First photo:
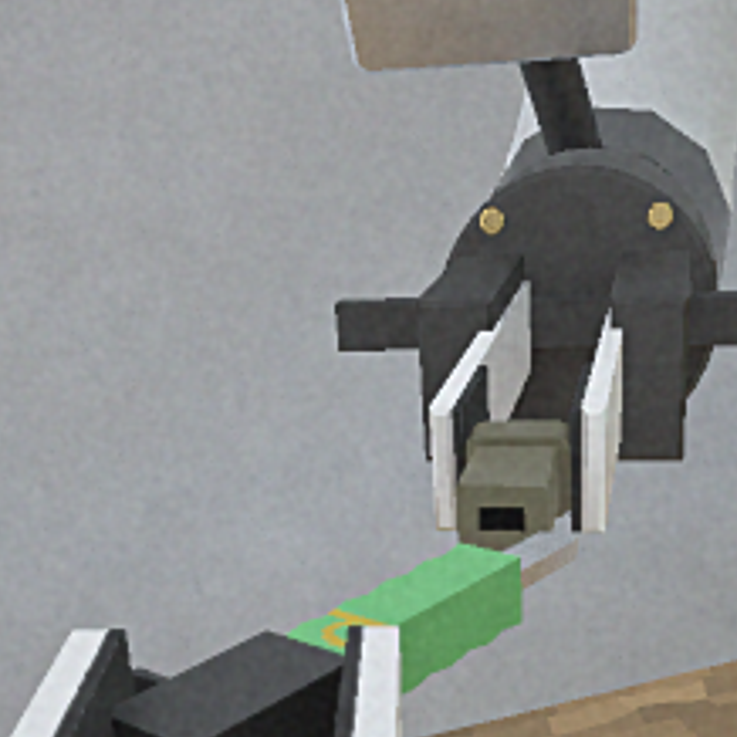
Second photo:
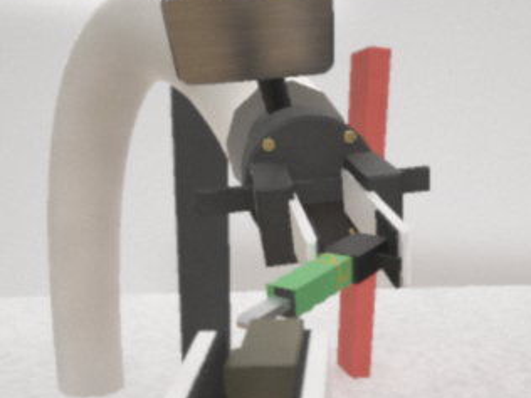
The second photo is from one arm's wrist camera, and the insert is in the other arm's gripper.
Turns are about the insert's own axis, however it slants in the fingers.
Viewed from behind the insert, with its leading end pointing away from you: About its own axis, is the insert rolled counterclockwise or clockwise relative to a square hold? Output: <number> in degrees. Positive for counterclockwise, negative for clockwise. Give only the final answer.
4
